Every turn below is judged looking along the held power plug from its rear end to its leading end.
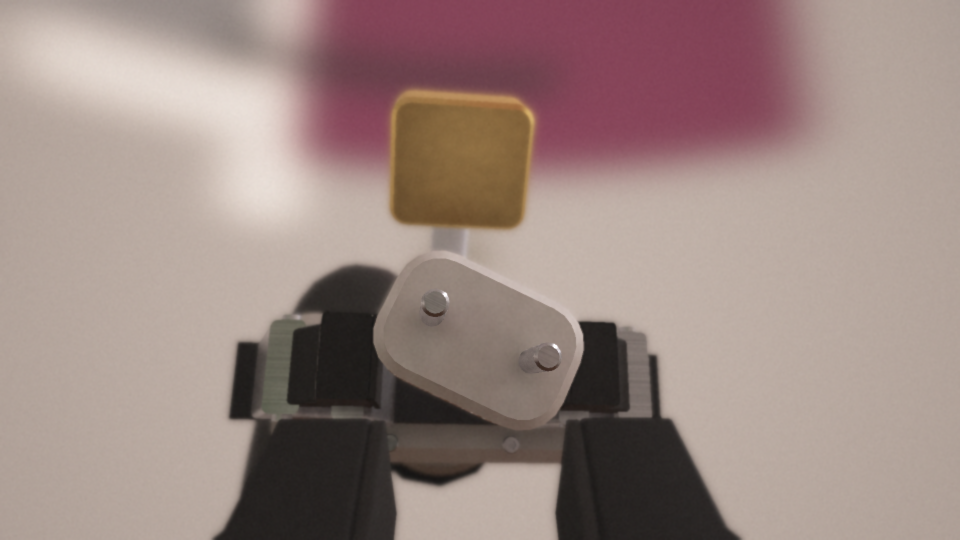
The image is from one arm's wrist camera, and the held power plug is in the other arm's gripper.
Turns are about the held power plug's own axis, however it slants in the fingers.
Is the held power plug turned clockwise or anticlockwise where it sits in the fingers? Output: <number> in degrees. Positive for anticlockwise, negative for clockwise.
24
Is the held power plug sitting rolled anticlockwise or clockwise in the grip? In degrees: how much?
Anticlockwise, 24 degrees
